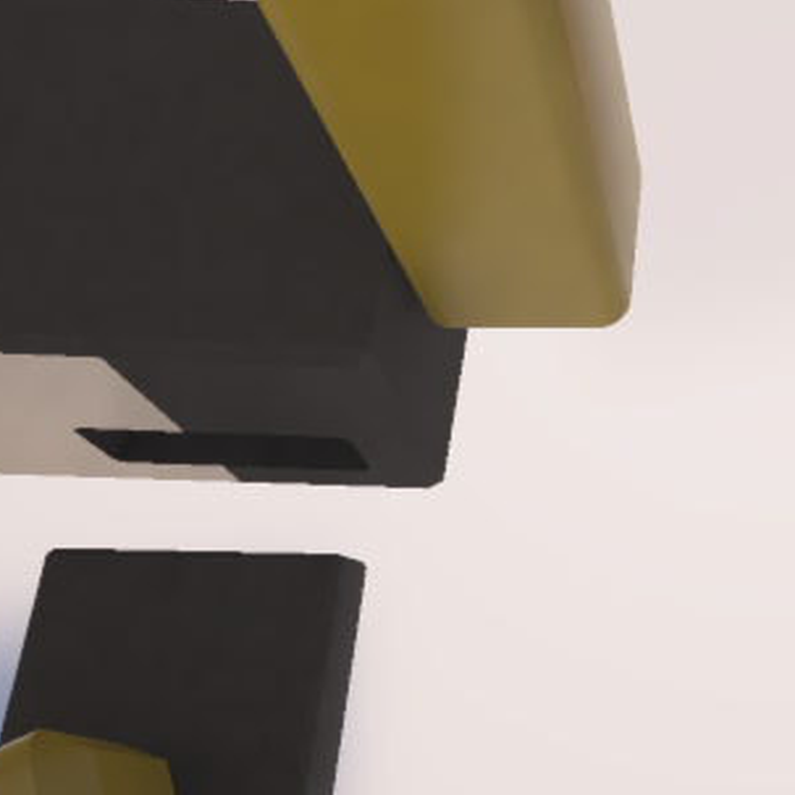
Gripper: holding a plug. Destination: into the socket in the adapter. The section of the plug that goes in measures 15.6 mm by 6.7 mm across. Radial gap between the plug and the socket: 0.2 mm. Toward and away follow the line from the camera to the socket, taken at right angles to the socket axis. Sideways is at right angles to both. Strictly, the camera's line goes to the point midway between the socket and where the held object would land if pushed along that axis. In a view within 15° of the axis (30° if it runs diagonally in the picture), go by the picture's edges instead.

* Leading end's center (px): (215, 555)
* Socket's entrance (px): (228, 450)
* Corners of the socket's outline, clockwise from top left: (68, 427), (348, 437), (373, 471), (117, 462)
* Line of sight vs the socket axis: 75°
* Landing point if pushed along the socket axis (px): (246, 436)
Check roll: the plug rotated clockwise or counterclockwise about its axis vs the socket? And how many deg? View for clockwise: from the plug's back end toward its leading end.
0°
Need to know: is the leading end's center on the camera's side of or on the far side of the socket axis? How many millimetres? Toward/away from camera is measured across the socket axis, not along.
Camera's side, 3.7 mm
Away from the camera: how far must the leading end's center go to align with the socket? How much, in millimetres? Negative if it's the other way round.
3.7
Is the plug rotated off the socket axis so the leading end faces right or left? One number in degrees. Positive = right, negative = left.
-3
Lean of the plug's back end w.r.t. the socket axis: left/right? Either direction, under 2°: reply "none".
Right
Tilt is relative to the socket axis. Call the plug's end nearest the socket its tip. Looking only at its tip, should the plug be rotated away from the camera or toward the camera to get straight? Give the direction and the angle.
Away from the camera, 7°
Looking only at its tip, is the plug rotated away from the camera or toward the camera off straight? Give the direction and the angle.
Toward the camera, 7°
